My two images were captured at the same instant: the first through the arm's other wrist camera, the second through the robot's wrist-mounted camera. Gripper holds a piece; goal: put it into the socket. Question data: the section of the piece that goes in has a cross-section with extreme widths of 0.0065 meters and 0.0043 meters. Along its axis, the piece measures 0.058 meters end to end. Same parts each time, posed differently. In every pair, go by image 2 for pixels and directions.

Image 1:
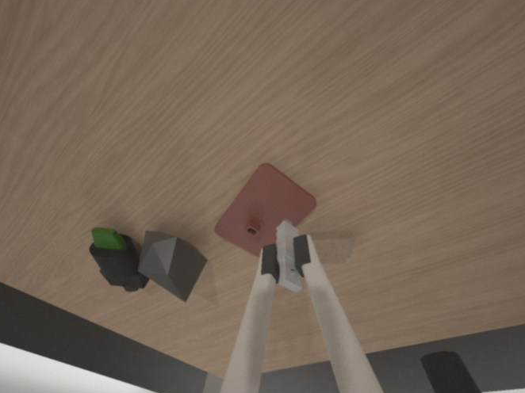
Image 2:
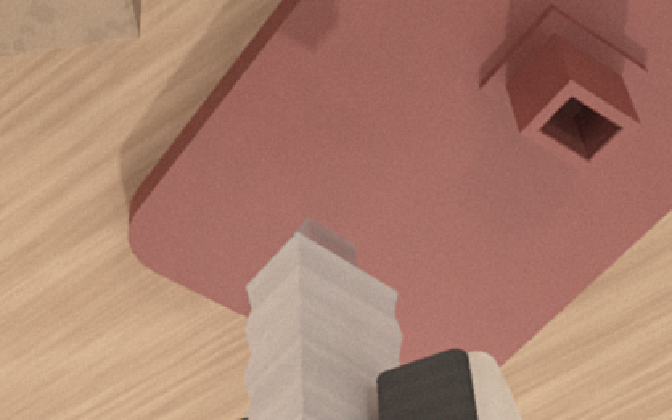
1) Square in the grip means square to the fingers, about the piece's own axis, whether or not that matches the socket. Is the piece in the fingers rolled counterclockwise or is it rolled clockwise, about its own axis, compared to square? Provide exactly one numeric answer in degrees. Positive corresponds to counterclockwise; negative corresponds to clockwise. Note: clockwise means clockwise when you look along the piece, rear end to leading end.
29
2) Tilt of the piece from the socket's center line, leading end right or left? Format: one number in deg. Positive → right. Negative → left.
2
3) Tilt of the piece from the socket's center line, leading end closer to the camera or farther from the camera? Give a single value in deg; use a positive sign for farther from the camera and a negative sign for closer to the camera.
2
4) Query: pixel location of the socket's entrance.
(580, 129)

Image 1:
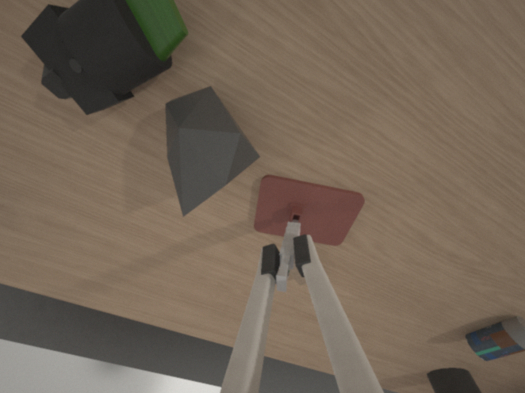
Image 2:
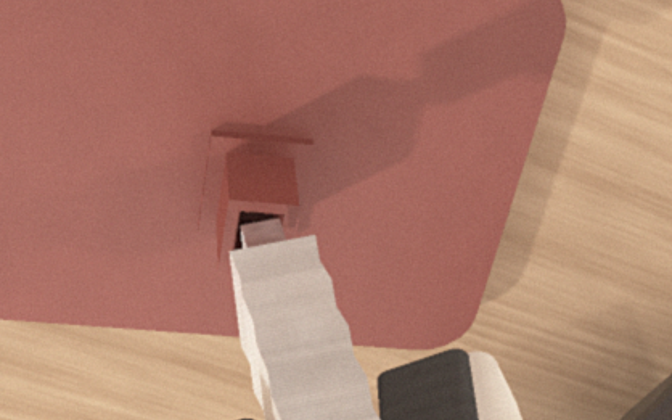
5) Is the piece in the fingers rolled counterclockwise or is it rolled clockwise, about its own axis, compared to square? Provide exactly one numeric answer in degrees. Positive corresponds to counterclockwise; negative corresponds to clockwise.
-21
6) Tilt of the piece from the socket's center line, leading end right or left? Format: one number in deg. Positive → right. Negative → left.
-8
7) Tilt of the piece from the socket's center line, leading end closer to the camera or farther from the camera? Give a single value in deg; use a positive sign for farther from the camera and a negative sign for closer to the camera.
-2
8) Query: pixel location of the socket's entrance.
(258, 239)

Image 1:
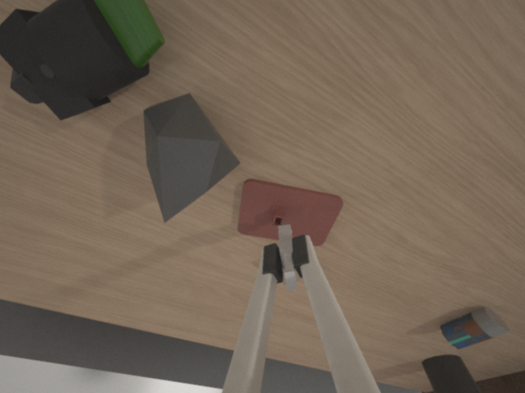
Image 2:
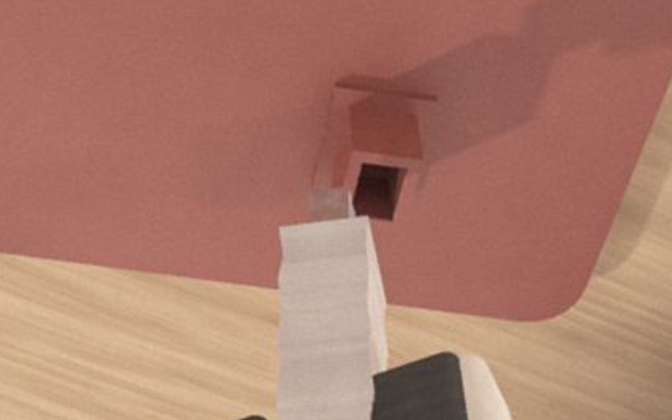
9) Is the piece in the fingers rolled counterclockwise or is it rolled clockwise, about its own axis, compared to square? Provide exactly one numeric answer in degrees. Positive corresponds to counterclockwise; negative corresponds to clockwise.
-13
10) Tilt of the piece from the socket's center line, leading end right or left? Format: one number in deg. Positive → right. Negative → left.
2
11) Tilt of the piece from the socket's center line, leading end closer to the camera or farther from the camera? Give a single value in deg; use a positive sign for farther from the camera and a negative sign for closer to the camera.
-9
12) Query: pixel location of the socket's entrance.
(377, 192)

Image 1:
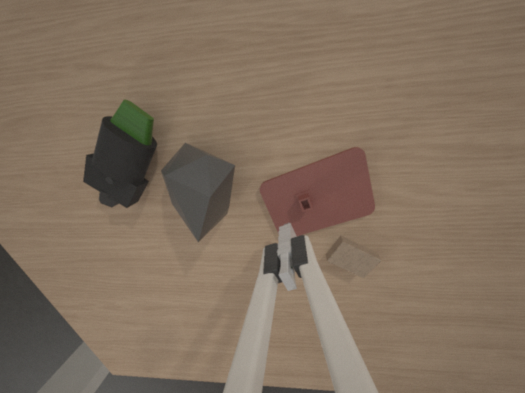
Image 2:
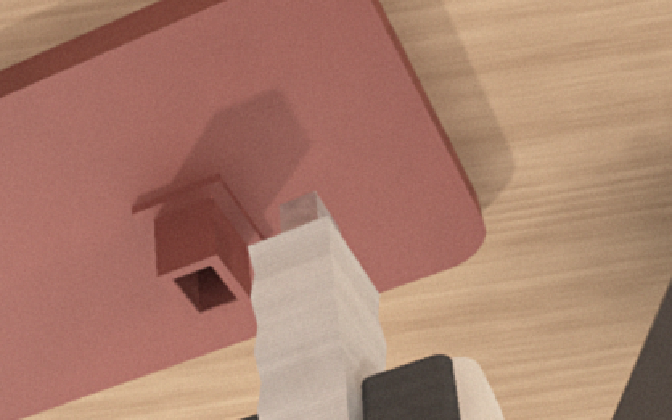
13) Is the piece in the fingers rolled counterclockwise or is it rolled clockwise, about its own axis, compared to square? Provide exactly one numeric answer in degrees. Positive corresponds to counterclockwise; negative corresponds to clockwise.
2
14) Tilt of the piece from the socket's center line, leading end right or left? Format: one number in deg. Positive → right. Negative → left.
2
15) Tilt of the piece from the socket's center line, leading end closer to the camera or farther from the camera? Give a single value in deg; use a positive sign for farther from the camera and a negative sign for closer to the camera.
3
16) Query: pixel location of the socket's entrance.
(205, 290)

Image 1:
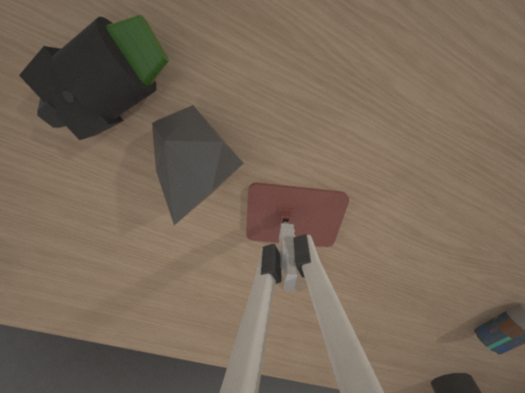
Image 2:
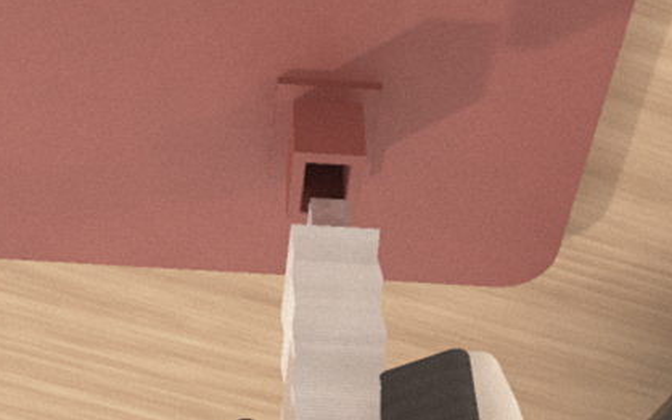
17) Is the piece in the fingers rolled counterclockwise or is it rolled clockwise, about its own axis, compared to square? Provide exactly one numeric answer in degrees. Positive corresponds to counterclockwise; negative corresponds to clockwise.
-29
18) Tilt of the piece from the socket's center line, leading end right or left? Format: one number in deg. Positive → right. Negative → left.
0
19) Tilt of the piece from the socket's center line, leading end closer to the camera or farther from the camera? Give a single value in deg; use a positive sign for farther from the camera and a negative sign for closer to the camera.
0
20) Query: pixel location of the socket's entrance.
(325, 189)
